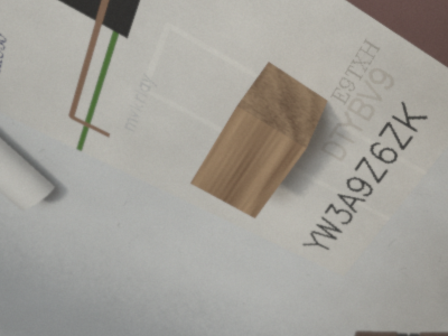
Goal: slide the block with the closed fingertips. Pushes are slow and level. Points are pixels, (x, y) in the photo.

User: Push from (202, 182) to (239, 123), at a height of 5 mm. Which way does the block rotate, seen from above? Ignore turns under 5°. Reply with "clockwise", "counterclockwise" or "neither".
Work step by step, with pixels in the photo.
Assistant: In the photo, it goes mostly up.
The center of mass is at (261, 140). Projected to the push's height, it's at (272, 122).
The push's line passes left of the center of mass.
Pushing up, left of the center of mass, turns it clockwise.
Answer: clockwise
